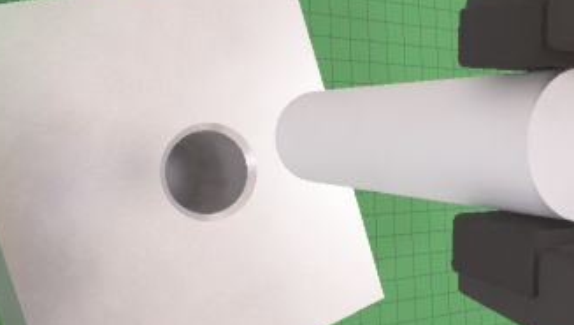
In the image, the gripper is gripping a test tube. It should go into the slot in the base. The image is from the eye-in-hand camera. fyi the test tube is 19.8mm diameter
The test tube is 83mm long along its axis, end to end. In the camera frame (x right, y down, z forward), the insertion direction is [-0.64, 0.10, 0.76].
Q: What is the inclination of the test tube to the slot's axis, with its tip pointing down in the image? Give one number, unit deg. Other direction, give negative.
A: -5
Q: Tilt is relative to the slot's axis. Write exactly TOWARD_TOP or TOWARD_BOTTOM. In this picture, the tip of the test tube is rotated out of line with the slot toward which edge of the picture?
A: TOWARD_TOP
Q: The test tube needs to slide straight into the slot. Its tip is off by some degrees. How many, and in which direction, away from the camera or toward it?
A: 6 degrees, away from the camera.
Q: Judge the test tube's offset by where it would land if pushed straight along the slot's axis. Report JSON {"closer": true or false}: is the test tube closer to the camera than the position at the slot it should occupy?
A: {"closer": false}
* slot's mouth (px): (210, 171)
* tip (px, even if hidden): (316, 136)
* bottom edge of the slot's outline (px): (216, 213)
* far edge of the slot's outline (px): (250, 165)
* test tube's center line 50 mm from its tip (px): (443, 140)
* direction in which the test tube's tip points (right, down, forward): [-0.58, 0.00, 0.82]
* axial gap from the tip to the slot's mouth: 58.2 mm
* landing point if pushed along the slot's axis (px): (212, 154)
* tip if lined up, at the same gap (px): (314, 158)
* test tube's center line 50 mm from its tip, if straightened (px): (463, 111)
